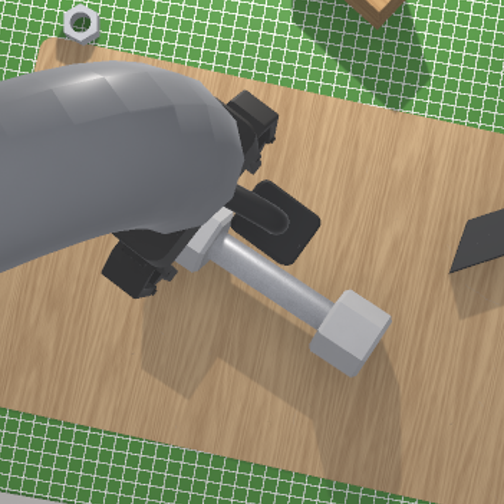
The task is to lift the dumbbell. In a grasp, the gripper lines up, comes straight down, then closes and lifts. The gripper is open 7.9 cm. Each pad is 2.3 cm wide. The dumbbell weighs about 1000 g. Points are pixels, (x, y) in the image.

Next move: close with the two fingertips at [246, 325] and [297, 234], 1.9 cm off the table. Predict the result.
It's held firmly, and lifts cleanly.
